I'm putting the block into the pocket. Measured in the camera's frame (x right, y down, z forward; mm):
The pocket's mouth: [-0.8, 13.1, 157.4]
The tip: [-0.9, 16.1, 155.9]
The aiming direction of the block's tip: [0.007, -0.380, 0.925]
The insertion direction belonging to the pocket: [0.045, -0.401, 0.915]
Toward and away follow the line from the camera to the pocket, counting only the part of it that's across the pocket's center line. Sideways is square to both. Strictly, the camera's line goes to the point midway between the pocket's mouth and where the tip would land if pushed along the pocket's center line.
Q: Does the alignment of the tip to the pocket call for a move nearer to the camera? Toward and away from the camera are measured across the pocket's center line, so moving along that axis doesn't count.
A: yes
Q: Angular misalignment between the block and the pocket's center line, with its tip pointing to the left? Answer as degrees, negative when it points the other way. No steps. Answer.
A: 2
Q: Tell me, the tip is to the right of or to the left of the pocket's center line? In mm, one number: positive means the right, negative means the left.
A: 0
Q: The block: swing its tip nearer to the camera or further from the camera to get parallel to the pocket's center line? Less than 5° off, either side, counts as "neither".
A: neither
